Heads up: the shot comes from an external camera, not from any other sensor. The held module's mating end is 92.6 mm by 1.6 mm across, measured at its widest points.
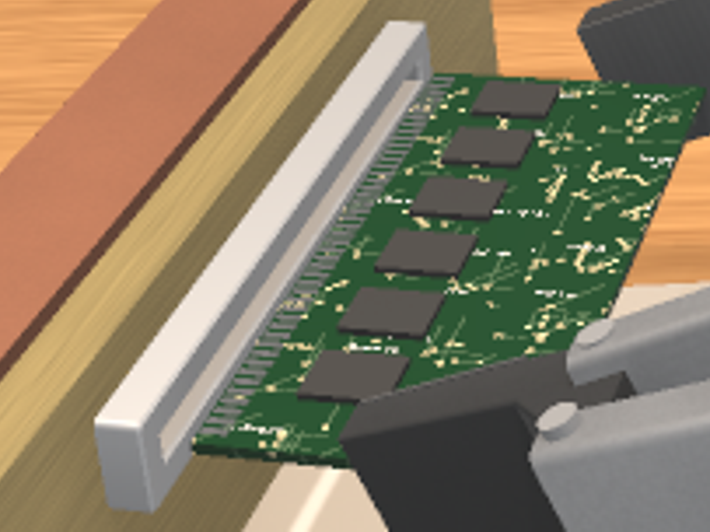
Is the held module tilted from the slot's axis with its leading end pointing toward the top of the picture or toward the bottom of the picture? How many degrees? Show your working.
Leading end at [327, 239]
30 mm back along its center line: [535, 254]
If it were straight, that would be at [534, 255]
The difference has a component of 0.8 px toward the top of the picture
At about 7.62 px/mm, that's 0.8 / 7.62 = 0.1 mm
Its rear end leans asin(0.1 / 30) = 0° that way
Answer: 0 deg
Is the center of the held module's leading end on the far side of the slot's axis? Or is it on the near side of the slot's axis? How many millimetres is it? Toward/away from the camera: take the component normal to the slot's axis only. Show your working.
Leading end at [327, 239], slot at [308, 235]
Gap along the axis ≈ 2.9 mm
Pushed straight in, it lands at [308, 237]
Its miss has a component of 0.4 px to the near side
Scale that way ≈ 2.73 px/mm
Offset = 0.4 / 2.73 = 0.1 mm
Answer: near side, 0.1 mm
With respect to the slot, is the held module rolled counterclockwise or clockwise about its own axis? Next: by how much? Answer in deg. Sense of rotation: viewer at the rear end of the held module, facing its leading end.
0 deg
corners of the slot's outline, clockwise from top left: [418, 65], [420, 83], [168, 453], [165, 431]
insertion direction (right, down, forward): [-0.96, -0.01, 0.27]
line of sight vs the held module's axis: 69 deg
